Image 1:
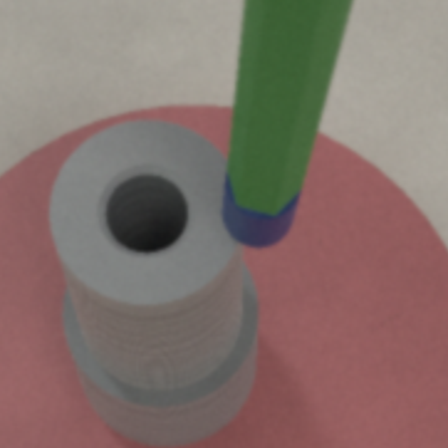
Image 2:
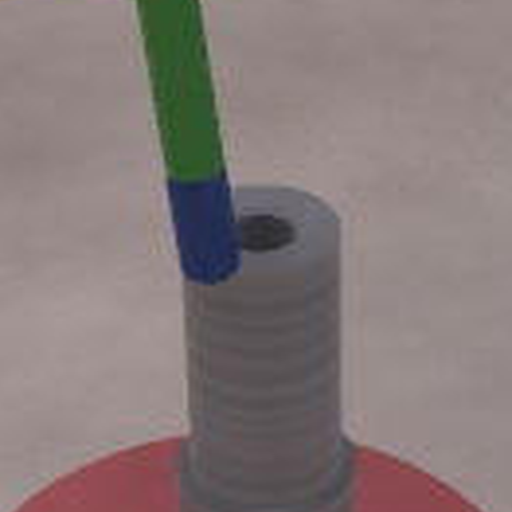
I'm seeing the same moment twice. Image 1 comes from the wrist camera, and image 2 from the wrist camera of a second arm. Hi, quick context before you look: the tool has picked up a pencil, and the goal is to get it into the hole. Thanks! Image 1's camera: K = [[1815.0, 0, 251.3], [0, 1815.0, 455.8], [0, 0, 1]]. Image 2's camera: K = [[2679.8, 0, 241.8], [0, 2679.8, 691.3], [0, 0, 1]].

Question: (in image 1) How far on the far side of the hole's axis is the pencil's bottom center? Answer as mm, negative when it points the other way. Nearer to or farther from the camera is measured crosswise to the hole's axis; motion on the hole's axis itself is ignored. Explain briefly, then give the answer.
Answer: Image 1: bottom at (257, 215), hole at (146, 211)
Image 2: bottom at (212, 272), hole at (260, 228)
Let g be the gap along the axis, d the offset away from image 1's camera, and s the offset to the right in image 1
s ≈ 11.2 mm
In image 1 it looks -1.9 mm out along the axis: 0.34 g + 0.94 d - 0.08 s = -1.9
In image 2 it looks -4.9 mm out along the axis: 0.84 g - 0.24 d - 0.5 s = -4.9
Solving: g = 0.5 mm, d = -1.2 mm
Answer: -1.2
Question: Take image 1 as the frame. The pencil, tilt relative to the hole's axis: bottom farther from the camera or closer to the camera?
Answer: farther
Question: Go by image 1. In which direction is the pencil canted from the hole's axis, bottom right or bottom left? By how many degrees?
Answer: left, 1°
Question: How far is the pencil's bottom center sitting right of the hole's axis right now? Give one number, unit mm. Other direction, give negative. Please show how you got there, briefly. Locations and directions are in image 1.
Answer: Bottom at (257, 215), hole at (146, 211)
Gap along the axis ≈ 0.4 mm
Pushed straight in, it lands at (257, 216)
Its miss has a component of 110.4 px right
Scale that way ≈ 9.84 px/mm
Offset = 110.4 / 9.84 = 11.2 mm
Answer: 11.2
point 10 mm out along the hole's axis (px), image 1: (141, 176)
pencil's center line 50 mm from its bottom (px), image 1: (287, 55)
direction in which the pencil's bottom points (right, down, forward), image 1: [-0.04, 0.10, 0.99]
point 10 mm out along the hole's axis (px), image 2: (258, 157)
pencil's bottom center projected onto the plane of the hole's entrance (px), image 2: (212, 275)
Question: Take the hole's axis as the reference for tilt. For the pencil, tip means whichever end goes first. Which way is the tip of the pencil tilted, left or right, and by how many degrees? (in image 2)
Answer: Right, 6 degrees
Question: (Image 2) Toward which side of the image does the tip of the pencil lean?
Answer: Right
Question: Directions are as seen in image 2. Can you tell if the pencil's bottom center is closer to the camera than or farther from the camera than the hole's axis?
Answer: closer
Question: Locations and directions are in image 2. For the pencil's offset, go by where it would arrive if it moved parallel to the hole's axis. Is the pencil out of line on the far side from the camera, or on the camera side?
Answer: On the camera side, 9.6 mm.
